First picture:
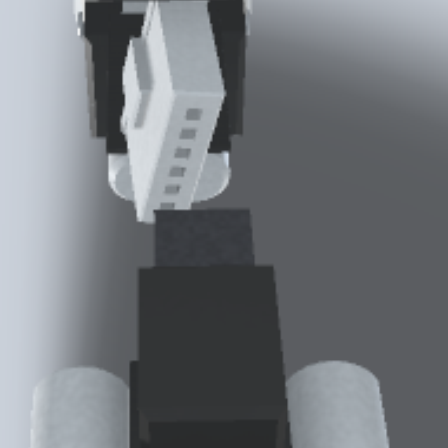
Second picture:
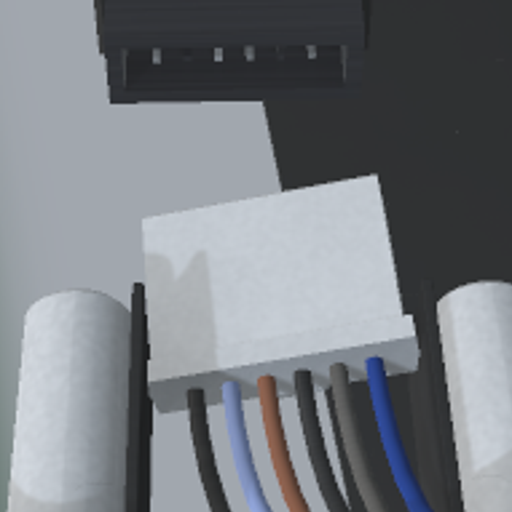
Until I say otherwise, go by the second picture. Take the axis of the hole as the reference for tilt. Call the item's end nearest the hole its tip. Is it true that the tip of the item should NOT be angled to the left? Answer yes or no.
yes
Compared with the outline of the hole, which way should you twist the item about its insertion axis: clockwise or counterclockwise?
Twist it clockwise.
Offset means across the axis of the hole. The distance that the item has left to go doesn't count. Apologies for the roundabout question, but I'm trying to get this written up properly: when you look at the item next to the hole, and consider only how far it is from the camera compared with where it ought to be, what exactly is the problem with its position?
It's too far from the camera
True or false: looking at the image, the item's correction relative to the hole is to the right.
False
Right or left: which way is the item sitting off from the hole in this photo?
right
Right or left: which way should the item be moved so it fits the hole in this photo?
left
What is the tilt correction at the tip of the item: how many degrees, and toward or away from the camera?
6° away from the camera
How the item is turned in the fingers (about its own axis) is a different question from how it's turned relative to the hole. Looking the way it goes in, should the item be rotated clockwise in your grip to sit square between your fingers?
Yes
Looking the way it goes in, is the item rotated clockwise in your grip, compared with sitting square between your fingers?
No
